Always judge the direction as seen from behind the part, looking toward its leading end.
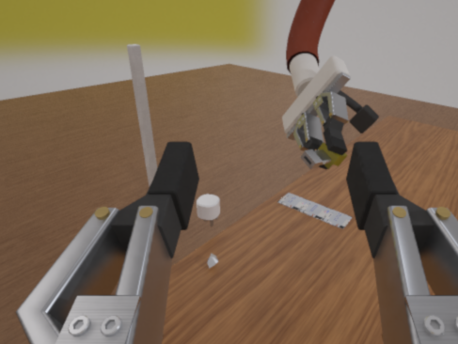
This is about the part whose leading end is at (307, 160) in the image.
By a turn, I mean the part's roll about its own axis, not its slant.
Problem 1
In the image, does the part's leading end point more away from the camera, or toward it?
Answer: toward
